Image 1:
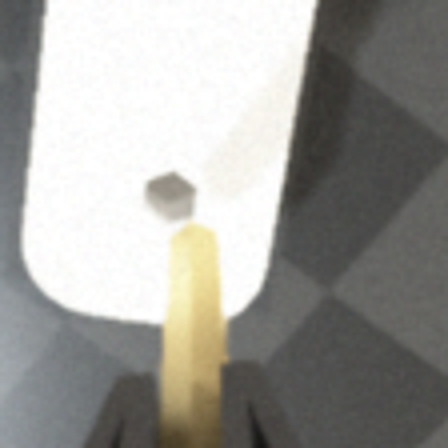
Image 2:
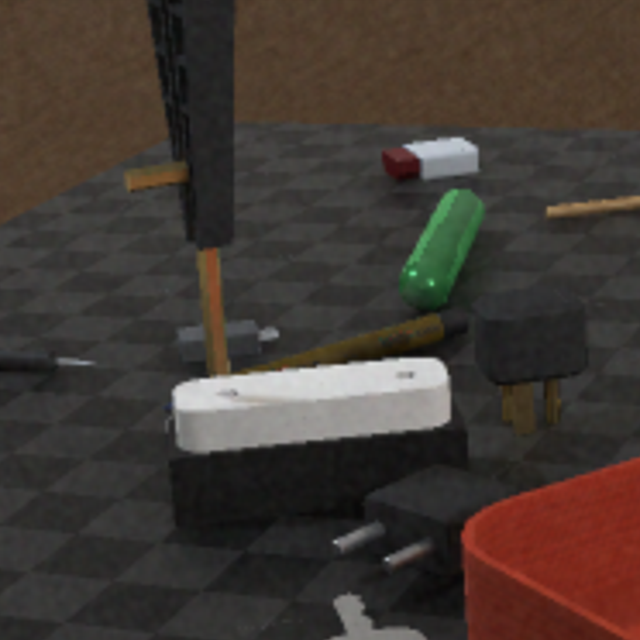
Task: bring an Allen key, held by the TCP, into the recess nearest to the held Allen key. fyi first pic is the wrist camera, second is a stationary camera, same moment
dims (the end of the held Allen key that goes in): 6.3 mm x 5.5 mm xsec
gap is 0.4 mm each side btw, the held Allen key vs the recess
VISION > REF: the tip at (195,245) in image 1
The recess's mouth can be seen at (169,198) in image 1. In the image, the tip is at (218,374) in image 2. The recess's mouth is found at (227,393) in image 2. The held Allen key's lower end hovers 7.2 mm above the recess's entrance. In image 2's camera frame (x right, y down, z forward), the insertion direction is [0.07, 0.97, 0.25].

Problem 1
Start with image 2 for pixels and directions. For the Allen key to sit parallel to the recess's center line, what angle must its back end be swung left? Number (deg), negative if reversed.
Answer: 0

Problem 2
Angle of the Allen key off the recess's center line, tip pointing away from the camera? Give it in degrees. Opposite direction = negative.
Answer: +1

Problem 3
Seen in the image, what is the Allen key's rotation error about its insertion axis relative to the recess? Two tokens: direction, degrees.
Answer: anticlockwise 17

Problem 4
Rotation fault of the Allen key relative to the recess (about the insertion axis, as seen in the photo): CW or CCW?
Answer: CCW

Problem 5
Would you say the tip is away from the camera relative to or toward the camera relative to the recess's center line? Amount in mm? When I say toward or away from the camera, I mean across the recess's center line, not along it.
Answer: toward, 3.3 mm

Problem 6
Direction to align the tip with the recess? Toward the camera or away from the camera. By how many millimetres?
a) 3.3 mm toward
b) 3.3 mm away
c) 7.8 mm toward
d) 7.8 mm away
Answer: b
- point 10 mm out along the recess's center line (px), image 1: (166,233)
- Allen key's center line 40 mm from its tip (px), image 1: (196,432)
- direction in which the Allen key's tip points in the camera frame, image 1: [-0.01, -0.44, 0.90]
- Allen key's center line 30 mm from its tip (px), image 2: (209,273)
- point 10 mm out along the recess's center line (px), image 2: (224,360)
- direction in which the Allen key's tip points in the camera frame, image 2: [0.06, 0.96, 0.26]
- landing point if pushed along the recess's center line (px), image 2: (220,398)
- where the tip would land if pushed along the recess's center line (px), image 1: (196,220)
